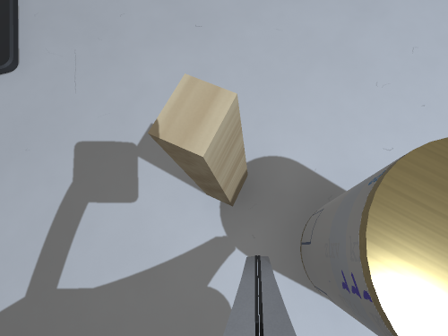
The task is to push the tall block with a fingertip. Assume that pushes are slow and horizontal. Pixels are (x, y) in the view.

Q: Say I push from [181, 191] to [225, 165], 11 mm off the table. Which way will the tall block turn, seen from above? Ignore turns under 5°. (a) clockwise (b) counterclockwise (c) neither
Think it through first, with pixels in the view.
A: In the view, it goes mostly right.
The center of mass is at [216, 161]. Projected to the push's height, it's at [225, 181].
The push's line passes above the center of mass.
Pushing right, above the center of mass, turns it clockwise.
Answer: a
